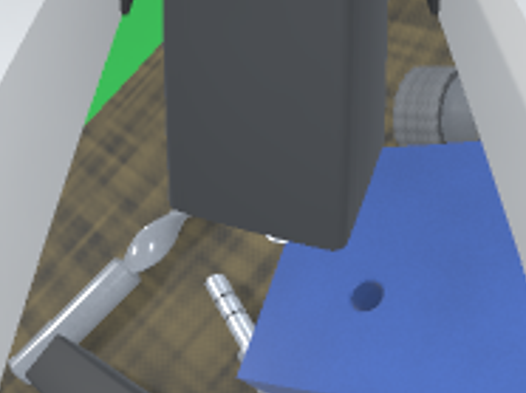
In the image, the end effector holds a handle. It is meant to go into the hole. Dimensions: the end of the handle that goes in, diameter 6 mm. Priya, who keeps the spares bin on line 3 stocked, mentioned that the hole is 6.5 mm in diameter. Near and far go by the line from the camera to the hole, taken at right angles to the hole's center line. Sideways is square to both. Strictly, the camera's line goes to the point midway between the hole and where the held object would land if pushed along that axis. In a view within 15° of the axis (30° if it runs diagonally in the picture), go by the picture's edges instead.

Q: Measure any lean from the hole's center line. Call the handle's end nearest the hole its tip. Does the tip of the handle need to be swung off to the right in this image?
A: Yes.

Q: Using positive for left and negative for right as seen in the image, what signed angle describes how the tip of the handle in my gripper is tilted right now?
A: 29°

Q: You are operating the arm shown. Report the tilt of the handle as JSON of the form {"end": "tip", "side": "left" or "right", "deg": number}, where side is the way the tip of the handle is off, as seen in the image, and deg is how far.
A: {"end": "tip", "side": "left", "deg": 29}

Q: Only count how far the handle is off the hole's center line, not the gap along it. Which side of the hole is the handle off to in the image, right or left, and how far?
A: Left, 1 mm

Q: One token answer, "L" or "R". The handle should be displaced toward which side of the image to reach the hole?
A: R

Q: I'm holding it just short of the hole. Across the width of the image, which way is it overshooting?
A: To the left.
